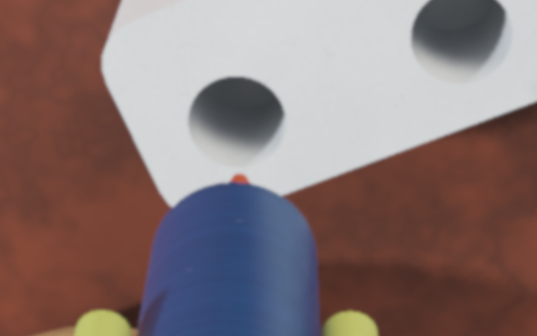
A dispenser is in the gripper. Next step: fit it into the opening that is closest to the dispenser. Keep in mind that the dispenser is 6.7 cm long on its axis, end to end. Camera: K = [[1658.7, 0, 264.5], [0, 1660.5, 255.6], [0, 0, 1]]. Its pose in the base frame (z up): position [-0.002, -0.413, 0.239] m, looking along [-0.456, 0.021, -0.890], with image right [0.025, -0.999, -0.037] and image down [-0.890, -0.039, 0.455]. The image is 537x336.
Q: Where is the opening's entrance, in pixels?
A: (237, 122)
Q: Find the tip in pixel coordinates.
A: (239, 181)
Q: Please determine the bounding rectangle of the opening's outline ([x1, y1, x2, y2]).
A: [187, 75, 286, 167]
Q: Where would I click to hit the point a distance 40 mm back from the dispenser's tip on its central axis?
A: (230, 313)
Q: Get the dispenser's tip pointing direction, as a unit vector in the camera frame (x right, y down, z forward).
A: [0.01, -0.41, 0.91]
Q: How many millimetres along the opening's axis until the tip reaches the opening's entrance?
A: 29 mm
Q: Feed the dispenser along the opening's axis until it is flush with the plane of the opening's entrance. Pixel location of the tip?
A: (249, 101)
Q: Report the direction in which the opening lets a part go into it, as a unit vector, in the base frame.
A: [0.00, 0.00, -1.00]
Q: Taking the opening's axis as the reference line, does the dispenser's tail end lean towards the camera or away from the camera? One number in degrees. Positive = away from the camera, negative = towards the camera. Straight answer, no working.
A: -2.8
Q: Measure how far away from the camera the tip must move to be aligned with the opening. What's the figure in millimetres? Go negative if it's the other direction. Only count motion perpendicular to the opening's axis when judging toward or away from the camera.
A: 4
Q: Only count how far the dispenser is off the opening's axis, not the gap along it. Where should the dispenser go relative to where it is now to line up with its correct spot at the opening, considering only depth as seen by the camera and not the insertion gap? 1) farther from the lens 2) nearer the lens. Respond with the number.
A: 1
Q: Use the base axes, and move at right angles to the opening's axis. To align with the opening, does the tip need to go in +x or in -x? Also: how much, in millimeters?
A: -x, 3 mm
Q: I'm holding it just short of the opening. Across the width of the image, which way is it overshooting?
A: To the right.
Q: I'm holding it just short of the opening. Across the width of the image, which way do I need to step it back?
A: To the left.
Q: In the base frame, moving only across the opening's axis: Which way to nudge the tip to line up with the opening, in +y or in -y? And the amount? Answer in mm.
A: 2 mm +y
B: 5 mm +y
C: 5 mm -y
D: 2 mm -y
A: A
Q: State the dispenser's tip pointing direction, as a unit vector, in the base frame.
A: [-0.05, 0.02, -1.00]
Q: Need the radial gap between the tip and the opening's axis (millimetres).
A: 4 mm
